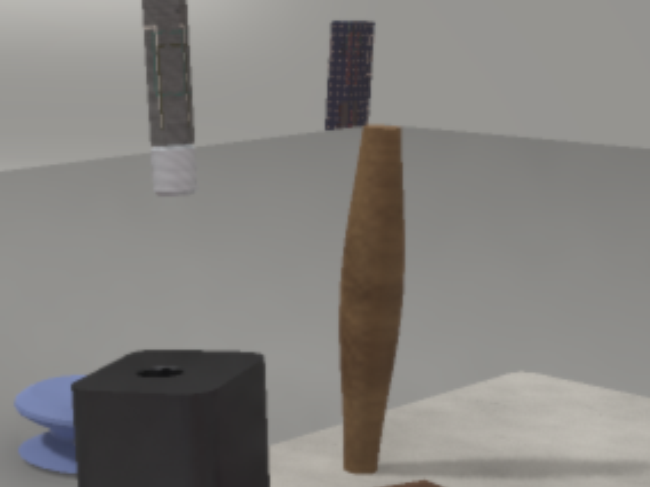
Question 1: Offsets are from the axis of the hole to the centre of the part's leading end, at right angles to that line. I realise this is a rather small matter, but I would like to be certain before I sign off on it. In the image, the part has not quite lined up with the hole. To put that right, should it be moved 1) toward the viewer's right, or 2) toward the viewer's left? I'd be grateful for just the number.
2
